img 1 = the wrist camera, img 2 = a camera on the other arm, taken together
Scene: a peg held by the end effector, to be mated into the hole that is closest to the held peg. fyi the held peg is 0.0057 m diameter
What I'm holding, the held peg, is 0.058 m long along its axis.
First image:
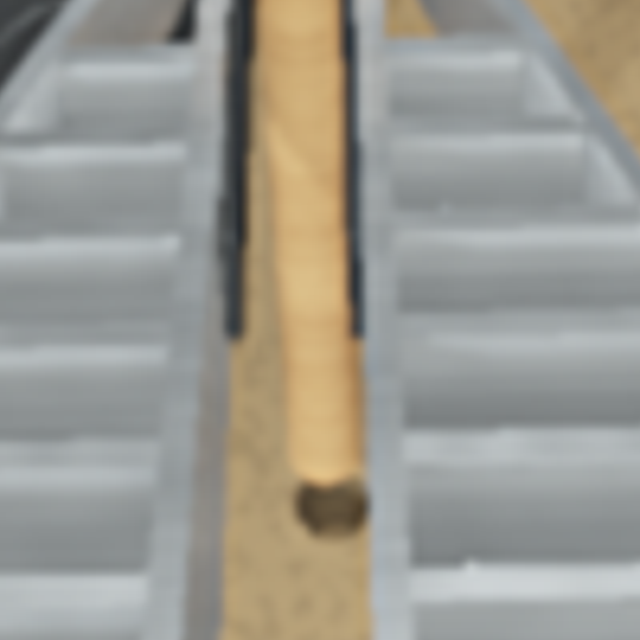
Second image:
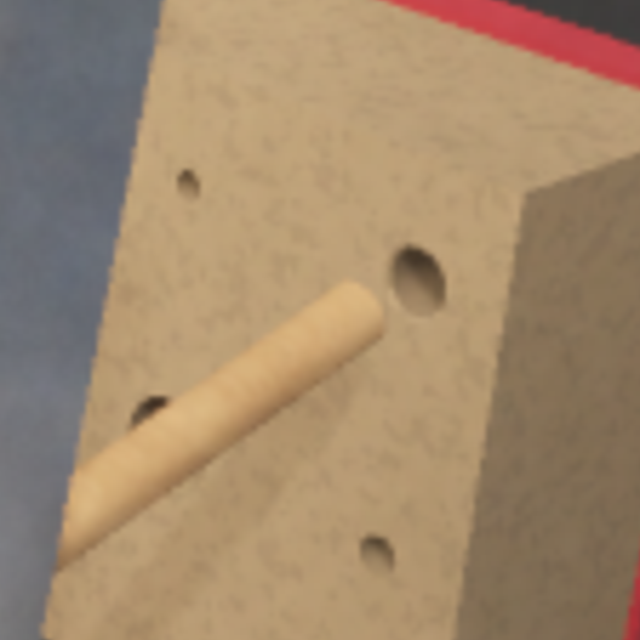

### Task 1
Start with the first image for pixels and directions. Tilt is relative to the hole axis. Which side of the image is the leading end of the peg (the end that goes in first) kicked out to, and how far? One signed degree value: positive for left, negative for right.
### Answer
2°

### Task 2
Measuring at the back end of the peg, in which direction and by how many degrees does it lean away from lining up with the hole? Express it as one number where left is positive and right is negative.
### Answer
-2°

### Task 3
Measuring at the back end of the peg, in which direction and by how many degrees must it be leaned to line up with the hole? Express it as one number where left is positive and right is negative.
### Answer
+2°

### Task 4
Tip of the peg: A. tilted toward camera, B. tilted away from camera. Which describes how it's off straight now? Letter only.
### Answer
A

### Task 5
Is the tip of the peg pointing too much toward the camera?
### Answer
Yes
